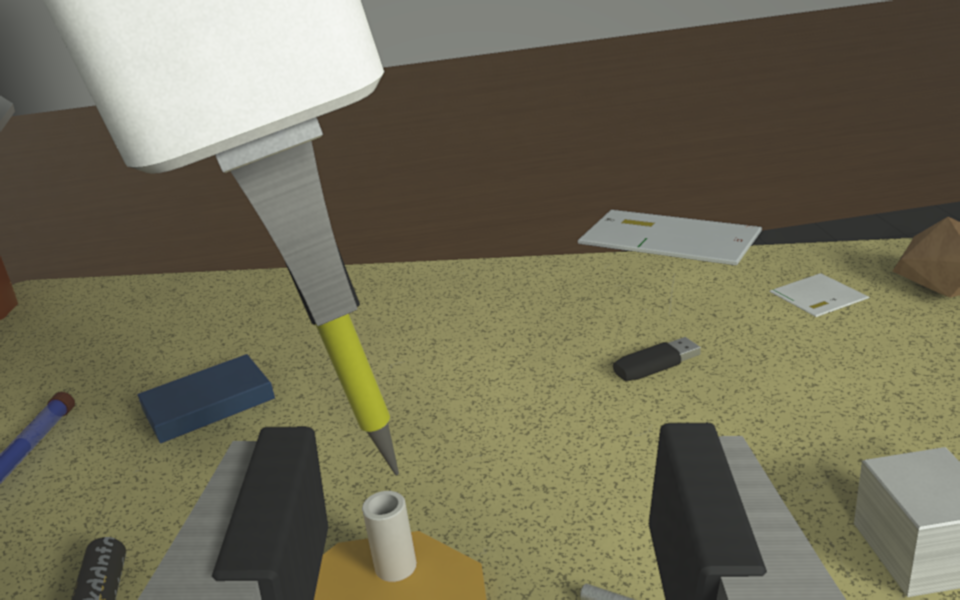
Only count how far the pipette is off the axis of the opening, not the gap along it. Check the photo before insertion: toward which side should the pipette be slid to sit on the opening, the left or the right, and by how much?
The left, 6.5 mm

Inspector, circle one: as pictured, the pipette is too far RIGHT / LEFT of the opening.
Right

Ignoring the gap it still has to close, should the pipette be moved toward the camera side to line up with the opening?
Yes

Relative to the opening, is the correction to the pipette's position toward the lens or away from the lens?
Toward the lens

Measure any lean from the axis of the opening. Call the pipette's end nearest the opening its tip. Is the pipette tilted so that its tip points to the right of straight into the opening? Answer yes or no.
yes

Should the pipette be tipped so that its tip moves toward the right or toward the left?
Its tip should move toward the left.

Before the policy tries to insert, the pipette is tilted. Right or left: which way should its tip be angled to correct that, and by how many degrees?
Left, 10 degrees
